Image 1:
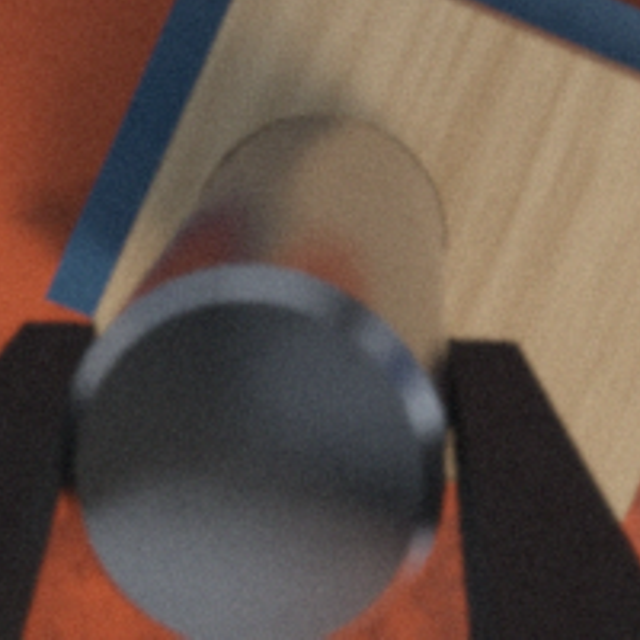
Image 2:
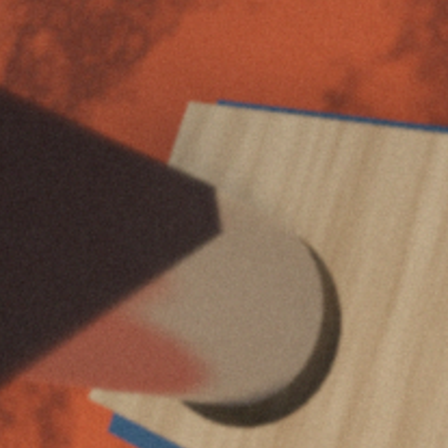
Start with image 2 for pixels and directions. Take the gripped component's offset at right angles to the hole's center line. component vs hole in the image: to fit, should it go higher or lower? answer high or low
low

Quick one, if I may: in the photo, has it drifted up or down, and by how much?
Up, 2 mm

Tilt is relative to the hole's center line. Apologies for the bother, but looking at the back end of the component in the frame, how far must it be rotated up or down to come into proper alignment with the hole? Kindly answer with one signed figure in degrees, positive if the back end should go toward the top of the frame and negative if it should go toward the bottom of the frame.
+3°

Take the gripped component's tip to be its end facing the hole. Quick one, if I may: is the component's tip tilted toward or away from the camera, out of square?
Toward
